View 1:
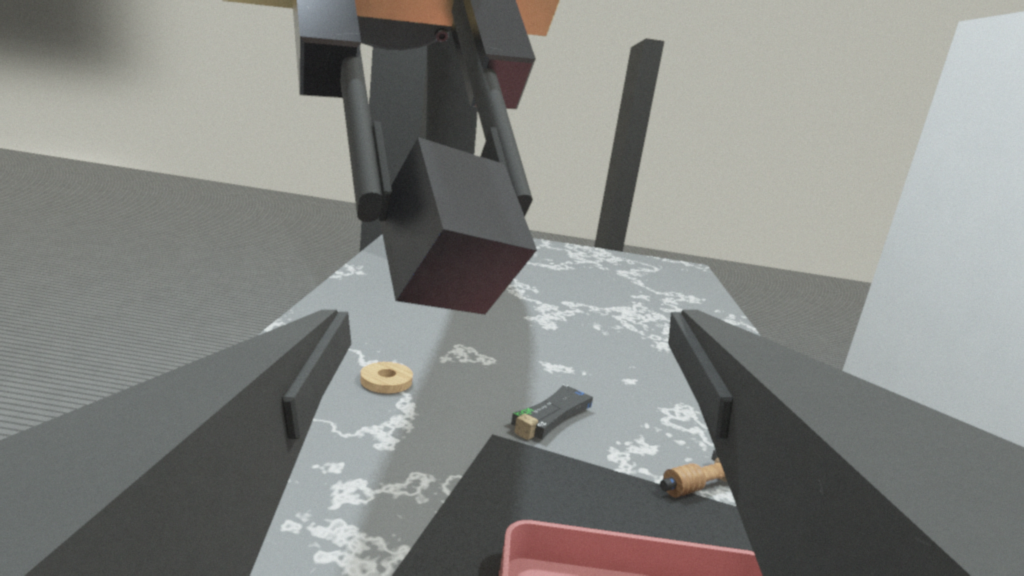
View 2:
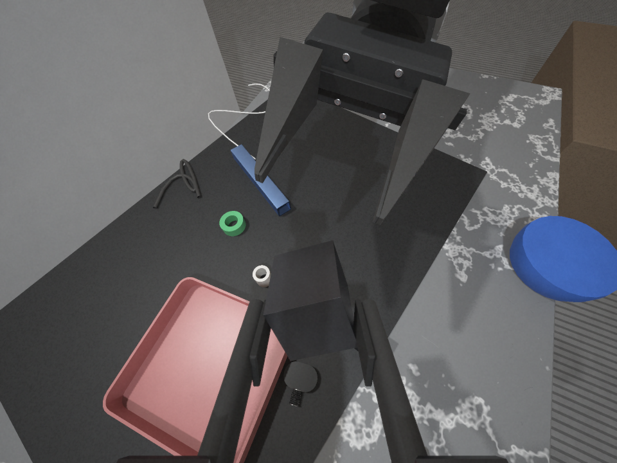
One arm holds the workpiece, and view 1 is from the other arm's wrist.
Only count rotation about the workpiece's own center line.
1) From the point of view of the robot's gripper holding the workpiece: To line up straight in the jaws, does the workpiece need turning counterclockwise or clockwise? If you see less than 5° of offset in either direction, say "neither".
Clockwise
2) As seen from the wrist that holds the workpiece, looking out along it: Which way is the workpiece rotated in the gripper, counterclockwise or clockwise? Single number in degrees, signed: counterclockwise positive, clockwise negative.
+17.5
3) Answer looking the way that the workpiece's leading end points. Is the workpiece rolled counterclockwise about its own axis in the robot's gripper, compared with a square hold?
Yes
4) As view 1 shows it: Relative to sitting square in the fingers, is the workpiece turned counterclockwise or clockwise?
Clockwise
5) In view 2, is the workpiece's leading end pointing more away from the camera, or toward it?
Away
